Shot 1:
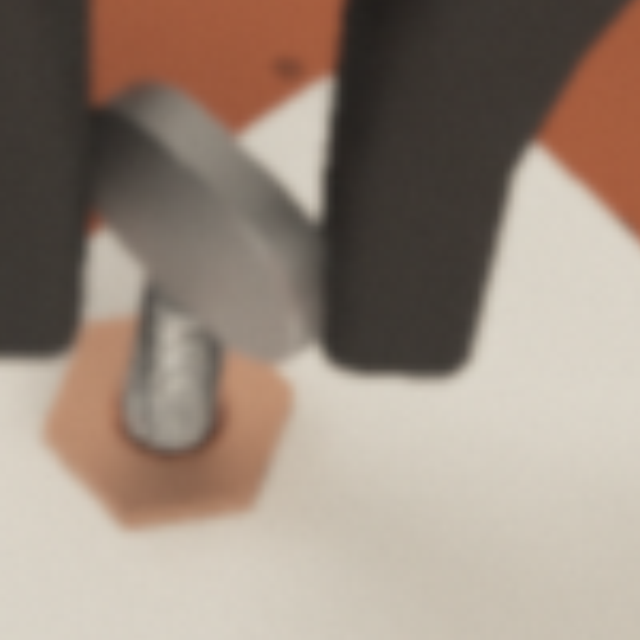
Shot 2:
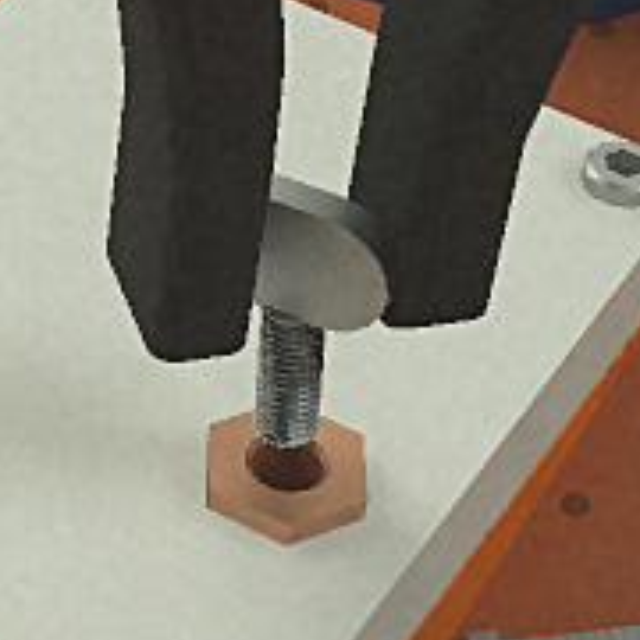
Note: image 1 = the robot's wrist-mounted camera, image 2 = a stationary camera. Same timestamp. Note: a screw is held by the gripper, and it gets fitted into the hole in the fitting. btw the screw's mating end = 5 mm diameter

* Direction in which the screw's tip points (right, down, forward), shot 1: [-0.16, 0.31, 0.94]
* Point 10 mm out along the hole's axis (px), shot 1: (172, 312)
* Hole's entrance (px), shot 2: (287, 461)
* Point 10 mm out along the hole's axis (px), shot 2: (304, 368)
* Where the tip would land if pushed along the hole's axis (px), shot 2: (282, 448)
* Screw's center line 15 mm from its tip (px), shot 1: (196, 262)
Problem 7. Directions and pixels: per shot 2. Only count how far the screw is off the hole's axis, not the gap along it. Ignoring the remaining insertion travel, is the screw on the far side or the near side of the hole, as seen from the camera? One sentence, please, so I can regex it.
It is on the far side.
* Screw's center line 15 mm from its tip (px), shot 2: (296, 285)
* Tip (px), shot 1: (167, 409)
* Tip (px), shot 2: (286, 426)
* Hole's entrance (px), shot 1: (169, 406)
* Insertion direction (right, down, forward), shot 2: [-0.05, 0.72, 0.70]
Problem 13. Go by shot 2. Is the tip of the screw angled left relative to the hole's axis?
No
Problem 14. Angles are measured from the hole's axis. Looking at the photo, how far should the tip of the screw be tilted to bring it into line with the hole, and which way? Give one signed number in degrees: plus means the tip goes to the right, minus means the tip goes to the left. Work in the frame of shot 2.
-4°
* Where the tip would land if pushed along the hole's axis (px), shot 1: (167, 430)
